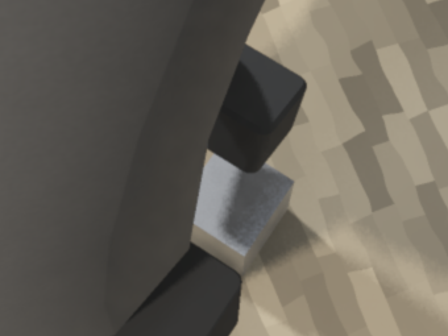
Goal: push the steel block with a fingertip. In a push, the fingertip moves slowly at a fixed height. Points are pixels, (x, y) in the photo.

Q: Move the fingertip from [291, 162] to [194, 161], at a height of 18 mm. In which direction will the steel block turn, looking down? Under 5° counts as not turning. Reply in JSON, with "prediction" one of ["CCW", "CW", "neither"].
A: {"prediction": "CCW"}
